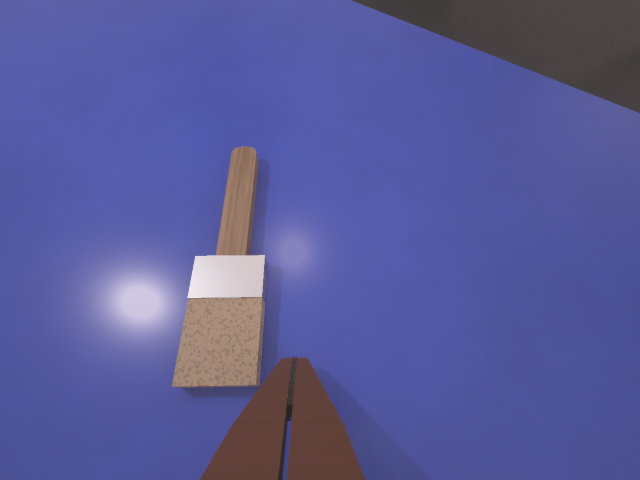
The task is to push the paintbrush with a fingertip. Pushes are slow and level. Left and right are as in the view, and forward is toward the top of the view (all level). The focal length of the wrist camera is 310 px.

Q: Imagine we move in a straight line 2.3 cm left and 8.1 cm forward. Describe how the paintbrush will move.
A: It slides along with almost no turn.

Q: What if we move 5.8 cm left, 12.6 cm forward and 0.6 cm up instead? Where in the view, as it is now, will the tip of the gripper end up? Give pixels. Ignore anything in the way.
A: (217, 168)

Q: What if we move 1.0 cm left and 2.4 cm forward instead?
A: (278, 317)

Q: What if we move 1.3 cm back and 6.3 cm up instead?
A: (282, 384)
